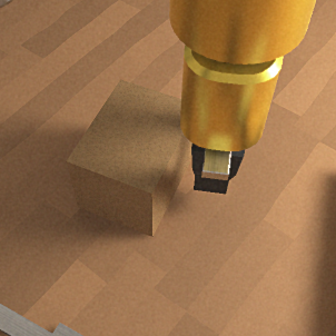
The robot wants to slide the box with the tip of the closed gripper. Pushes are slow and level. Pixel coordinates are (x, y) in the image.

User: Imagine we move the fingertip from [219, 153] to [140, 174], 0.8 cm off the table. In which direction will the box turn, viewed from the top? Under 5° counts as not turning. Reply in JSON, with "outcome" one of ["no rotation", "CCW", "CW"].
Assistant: {"outcome": "CCW"}
